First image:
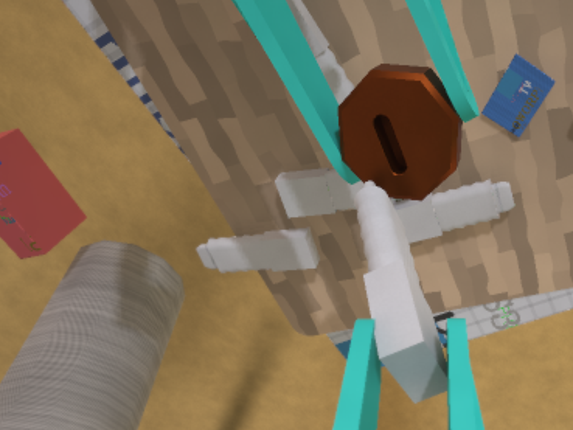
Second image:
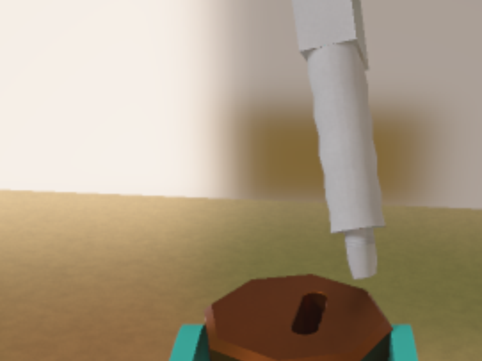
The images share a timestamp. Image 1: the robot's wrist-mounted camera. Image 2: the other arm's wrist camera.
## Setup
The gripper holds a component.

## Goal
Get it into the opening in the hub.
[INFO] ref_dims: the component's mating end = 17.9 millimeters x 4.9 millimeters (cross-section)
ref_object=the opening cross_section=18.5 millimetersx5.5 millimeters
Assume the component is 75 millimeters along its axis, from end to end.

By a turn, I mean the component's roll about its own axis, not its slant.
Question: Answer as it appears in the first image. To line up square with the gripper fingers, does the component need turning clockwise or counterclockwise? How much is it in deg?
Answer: Clockwise, 19.3°

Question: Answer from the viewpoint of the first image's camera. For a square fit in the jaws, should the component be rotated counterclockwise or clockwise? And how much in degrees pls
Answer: Clockwise, 19.3°

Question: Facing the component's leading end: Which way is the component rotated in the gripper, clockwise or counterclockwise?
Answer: Clockwise

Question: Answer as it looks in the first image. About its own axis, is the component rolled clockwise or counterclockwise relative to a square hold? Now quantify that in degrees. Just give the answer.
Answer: Counterclockwise, 19.3°
